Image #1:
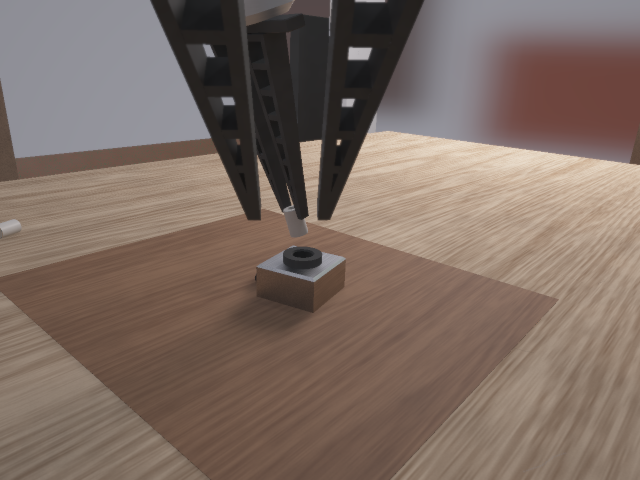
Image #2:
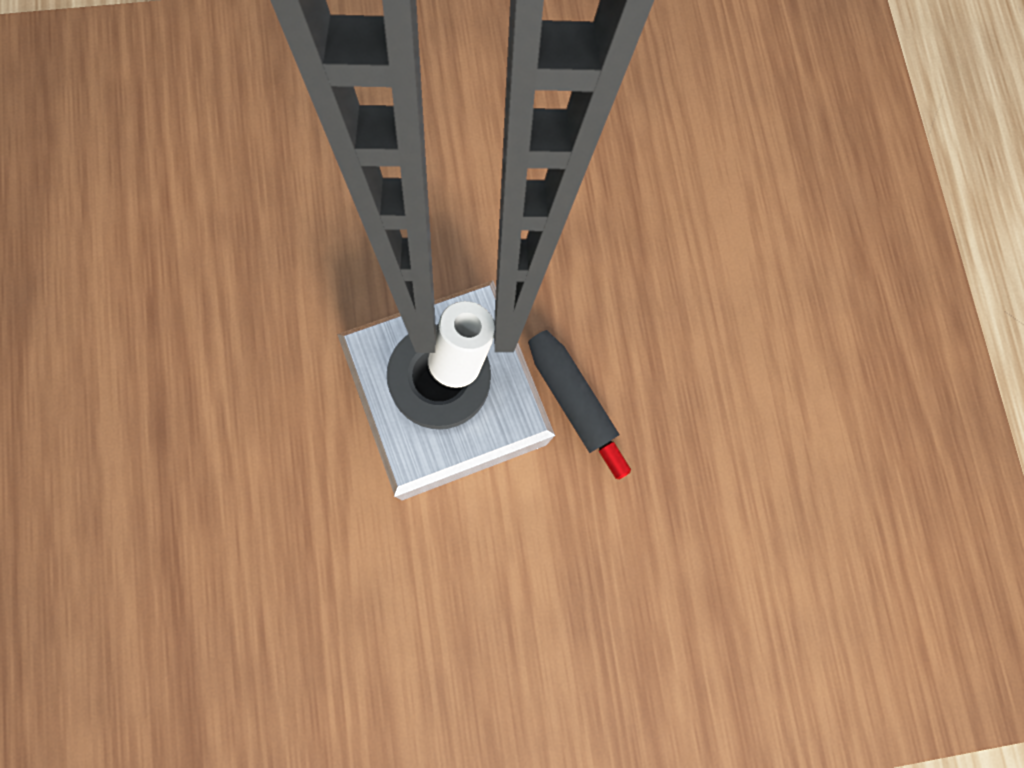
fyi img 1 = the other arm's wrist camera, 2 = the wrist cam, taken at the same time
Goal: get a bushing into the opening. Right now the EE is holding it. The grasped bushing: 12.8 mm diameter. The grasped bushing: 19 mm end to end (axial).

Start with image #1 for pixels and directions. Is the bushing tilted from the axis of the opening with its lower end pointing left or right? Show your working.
Lower end at [299, 233]
10 mm back along its center line: [295, 220]
If it were straight, that would be at [299, 220]
The difference has a component of 4.0 px left
At about 1.46 px/mm, that's 4.0 / 1.46 = 2.7 mm
Its back end leans asin(2.7 / 10) = 16° that way, so its lower end points right
Answer: Right
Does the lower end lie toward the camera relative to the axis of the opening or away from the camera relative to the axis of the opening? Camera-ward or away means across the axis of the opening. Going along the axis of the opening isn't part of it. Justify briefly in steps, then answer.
Image #1: lower end at [299, 233], opening at [302, 253]
Image #2: lower end at [454, 363], opening at [439, 374]
Let g be the gap along the axis, d the offset away from image #1's camera, and s the offset to the right in image #1
s ≈ -2.6 mm
In image #1 it looks 13.6 mm out along the axis: 0.93 g + 0.37 d = 13.6
In image #2 it looks 2.1 mm out along the axis: 0.22 g - 0.73 d - 0.64 s = 2.1
Solving: g = 13.3 mm, d = 3.4 mm
Answer: Away
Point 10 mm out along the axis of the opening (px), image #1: [302, 239]
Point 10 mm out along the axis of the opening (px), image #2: [437, 365]
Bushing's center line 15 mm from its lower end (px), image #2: [464, 334]
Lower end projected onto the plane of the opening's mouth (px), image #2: [455, 374]
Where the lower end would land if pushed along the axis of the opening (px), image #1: [299, 251]
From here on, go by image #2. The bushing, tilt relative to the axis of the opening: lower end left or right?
Left
